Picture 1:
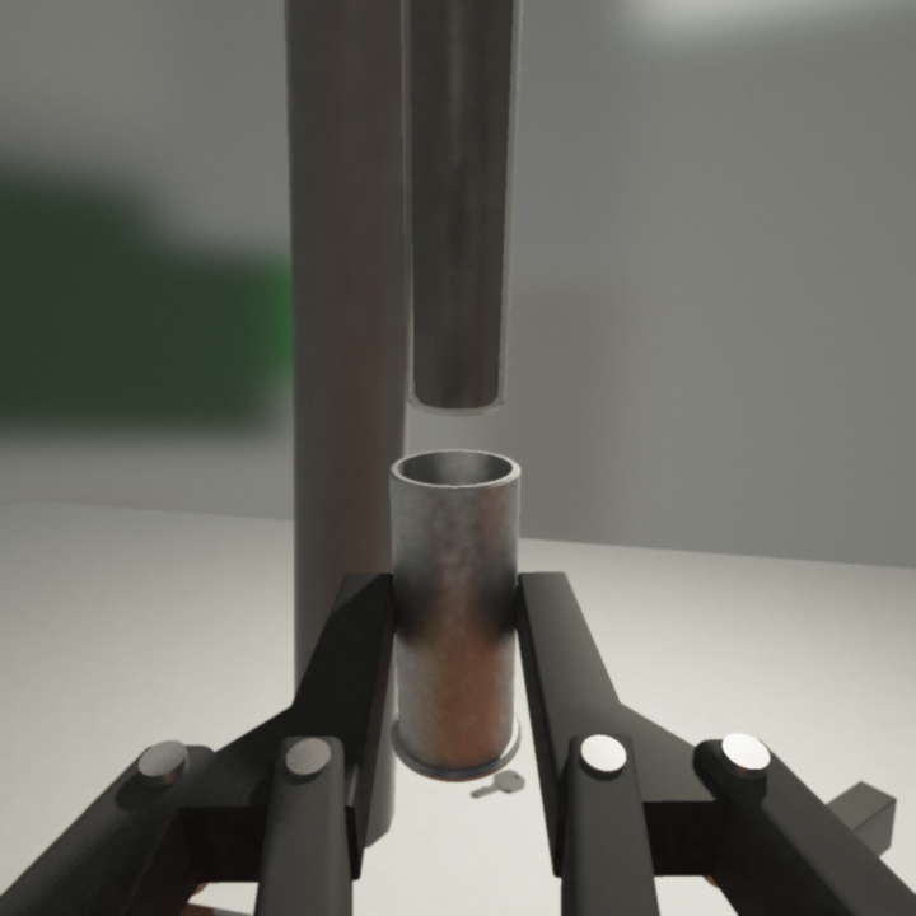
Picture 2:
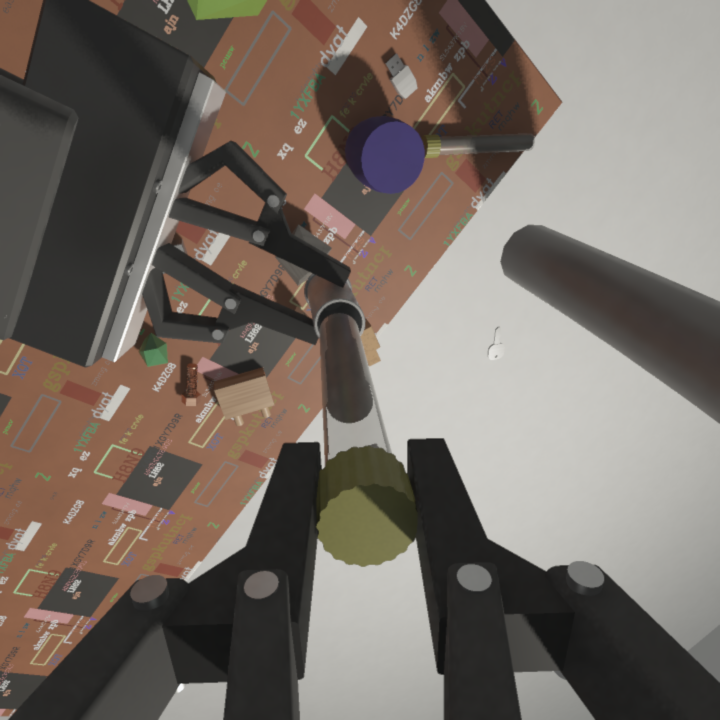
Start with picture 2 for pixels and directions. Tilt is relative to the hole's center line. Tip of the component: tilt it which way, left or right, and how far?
3° to the left
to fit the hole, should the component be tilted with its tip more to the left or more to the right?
left
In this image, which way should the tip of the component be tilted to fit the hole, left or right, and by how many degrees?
Left, 3 degrees
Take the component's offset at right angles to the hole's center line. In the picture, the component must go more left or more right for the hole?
More right
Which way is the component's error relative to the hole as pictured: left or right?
Left
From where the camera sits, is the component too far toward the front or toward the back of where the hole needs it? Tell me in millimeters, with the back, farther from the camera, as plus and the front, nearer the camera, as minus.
-1.1 mm
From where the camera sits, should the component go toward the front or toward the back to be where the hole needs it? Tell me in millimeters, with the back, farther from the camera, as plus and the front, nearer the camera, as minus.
+1.1 mm
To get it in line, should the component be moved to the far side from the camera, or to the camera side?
To the far side from the camera, 1.1 mm.
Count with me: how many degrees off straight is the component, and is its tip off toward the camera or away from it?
2 degrees, away from the camera.
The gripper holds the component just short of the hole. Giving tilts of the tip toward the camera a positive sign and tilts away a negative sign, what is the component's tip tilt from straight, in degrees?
-2°
